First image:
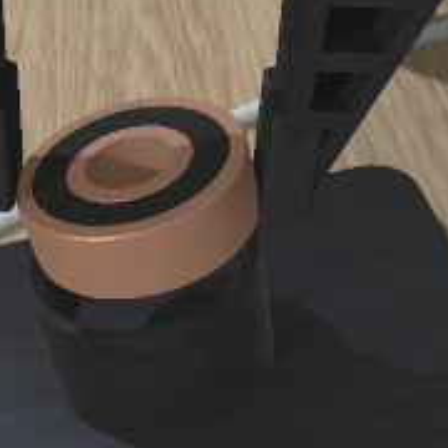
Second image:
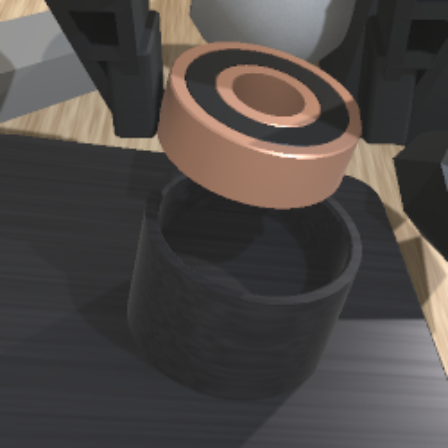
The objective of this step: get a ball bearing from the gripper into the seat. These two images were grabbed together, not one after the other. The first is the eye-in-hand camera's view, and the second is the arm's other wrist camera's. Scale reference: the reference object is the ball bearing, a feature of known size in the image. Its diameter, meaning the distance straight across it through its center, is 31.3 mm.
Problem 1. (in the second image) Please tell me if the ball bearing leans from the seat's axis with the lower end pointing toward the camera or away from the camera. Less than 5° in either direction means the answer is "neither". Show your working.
Lower end at (251, 144)
10 mm back along its center line: (269, 93)
If it were straight, that would be at (265, 91)
The difference has a component of 0.5 px toward the camera
At about 3.12 px/mm, that's 0.5 / 3.12 = 0.2 mm
Its top leans asin(0.2 / 10) = 1° that way, so its lower end points away from the camera
So: neither
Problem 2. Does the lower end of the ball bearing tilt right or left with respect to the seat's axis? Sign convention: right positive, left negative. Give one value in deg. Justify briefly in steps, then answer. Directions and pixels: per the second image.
Lower end at (251, 144)
10 mm back along its center line: (269, 93)
If it were straight, that would be at (265, 91)
The difference has a component of 3.4 px right
At about 6.46 px/mm, that's 3.4 / 6.46 = 0.5 mm
Its top leans asin(0.5 / 10) = 3° that way, so its lower end points left
So: -3
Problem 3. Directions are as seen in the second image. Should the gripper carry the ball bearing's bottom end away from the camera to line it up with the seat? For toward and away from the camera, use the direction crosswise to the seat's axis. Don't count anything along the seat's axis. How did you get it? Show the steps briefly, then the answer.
The second image: lower end at (251, 144), seat at (255, 224)
The first image: lower end at (145, 220), seat at (137, 251)
Let g be the gap along the axis, d the offset away from the second image's camera, and s the offset to the right in the second image
s ≈ -4.1 mm
In the second image it looks 12.3 mm out along the axis: 0.79 g + 0.61 d + 0.01 s = 12.3
In the first image it looks 3.8 mm out along the axis: 0.77 g - 0.61 d + 0.19 s = 3.8
Solving: g = 10.8 mm, d = 6.2 mm
So: No
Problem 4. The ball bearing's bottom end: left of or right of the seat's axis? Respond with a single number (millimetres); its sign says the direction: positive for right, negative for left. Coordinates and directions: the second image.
-4.1
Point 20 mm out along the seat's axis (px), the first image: (111, 140)
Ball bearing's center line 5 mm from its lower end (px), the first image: (137, 191)
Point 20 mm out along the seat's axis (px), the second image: (285, 122)
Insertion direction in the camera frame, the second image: [-0.22, 0.78, 0.59]
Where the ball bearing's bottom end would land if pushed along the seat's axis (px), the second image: (237, 196)
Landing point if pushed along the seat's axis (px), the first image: (158, 278)
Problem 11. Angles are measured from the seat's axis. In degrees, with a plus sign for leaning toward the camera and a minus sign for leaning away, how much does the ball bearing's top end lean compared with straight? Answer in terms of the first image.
-2°
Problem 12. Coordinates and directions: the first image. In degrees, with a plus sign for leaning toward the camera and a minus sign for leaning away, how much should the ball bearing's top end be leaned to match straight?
+2°
